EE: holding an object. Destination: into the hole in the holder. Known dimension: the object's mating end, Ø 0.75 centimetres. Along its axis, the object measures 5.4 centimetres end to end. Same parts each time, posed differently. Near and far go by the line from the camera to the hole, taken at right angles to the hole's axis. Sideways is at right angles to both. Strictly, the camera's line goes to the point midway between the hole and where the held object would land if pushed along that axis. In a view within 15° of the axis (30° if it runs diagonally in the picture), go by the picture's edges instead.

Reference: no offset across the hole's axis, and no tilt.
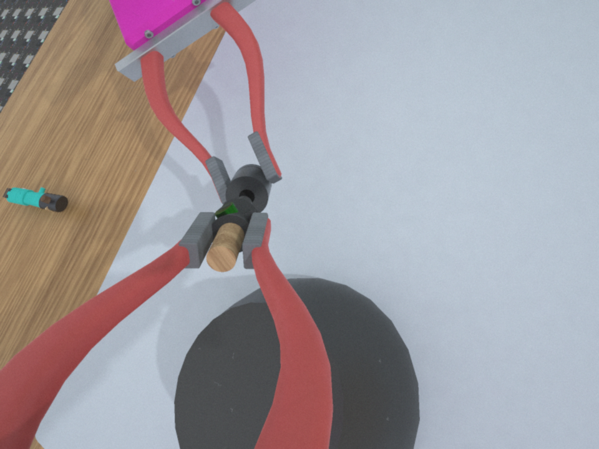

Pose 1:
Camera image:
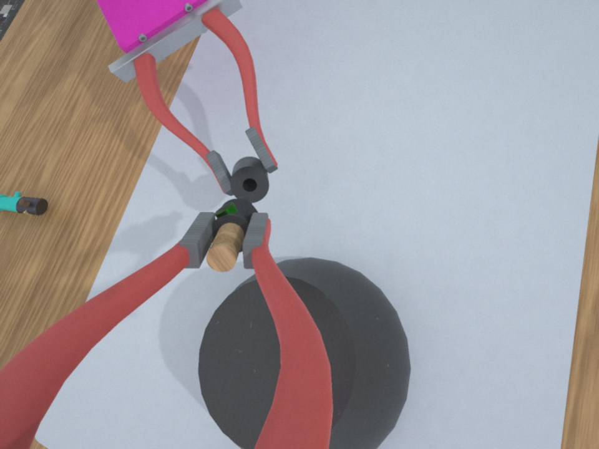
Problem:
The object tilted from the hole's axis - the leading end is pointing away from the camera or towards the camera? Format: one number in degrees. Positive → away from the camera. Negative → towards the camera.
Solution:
-1
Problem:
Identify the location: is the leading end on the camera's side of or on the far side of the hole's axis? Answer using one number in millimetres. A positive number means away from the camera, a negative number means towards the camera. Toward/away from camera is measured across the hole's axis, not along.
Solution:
-0.5
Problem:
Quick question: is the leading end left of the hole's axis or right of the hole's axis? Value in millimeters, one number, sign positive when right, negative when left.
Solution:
-2.4
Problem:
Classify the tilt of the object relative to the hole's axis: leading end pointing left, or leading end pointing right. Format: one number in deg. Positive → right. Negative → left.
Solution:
+7
